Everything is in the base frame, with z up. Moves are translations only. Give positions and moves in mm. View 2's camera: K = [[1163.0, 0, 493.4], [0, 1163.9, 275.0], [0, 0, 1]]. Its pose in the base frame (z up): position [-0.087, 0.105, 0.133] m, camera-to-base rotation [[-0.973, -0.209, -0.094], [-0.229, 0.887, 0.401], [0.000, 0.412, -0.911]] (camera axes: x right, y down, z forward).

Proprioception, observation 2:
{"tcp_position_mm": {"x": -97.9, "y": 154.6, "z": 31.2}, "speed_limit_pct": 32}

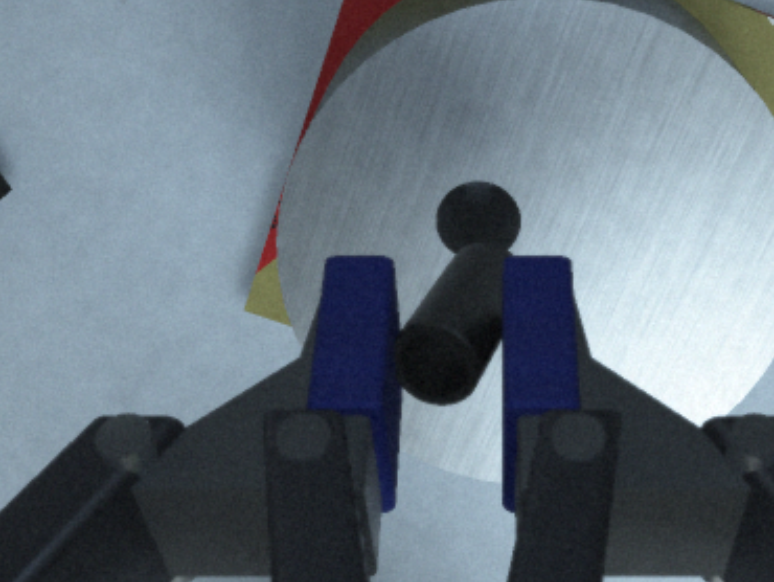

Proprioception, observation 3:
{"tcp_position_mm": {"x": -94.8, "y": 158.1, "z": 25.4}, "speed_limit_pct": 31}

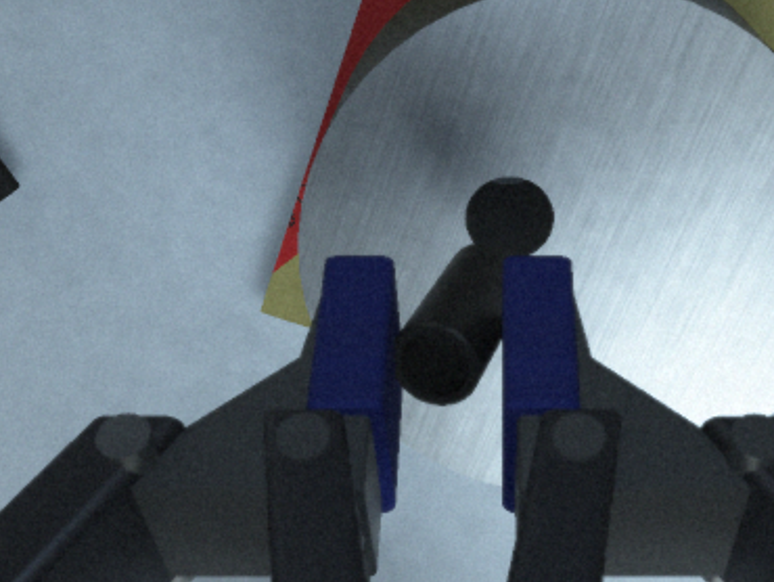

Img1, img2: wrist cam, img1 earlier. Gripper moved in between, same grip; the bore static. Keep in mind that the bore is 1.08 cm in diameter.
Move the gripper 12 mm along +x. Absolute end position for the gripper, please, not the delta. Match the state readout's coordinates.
{"x": -82.8, "y": 158.1, "z": 25.4}

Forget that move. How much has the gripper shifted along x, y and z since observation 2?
{"x": 3.1, "y": 3.5, "z": -5.8}
